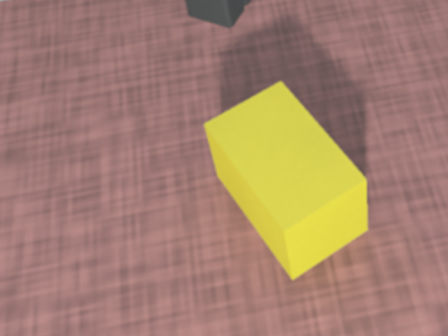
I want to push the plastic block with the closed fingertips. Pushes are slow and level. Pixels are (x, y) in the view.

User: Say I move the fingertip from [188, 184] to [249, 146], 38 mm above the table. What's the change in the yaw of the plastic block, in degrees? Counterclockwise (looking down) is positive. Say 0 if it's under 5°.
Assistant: -28
